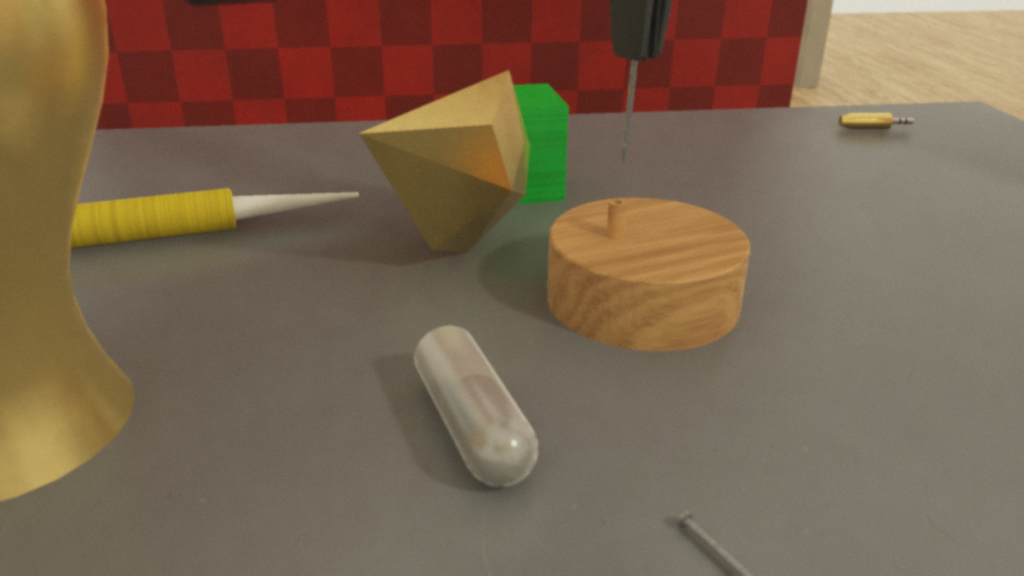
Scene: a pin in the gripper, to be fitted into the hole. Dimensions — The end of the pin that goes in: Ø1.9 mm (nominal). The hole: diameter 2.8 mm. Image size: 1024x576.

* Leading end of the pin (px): [623, 164]
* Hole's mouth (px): [617, 202]
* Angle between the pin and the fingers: 1.8 degrees
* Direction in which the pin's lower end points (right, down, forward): [-0.04, 0.88, 0.48]
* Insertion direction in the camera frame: [-0.01, 0.88, 0.48]
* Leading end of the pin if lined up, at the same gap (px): [621, 160]
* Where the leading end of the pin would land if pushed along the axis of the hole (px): [620, 206]
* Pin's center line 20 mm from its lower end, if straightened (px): [628, 105]
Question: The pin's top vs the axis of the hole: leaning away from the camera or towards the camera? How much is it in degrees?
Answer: 0.3 degrees away
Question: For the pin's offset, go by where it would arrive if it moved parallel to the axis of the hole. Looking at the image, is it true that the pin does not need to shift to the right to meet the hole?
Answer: Yes
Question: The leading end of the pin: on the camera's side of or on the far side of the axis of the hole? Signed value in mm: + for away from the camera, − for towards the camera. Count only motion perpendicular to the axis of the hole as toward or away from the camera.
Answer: -4.0
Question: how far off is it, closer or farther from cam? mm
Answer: closer, 4.0 mm
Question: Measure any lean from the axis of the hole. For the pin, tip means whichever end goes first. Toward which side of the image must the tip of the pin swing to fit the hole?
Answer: Right
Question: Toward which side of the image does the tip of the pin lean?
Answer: Left
